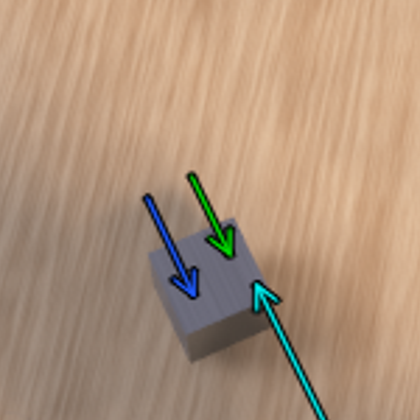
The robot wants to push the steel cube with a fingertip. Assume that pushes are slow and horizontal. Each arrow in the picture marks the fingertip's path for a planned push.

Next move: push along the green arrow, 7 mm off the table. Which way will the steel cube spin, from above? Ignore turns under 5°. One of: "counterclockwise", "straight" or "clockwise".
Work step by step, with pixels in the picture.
The push goes from (191, 176) to (229, 254).
In the picture, it goes mostly down.
The center of mass is at (211, 291). Projected to the push's height, it's at (212, 297).
The push's line passes right of the center of mass.
Pushing down, right of the center of mass, turns it clockwise.
Answer: clockwise
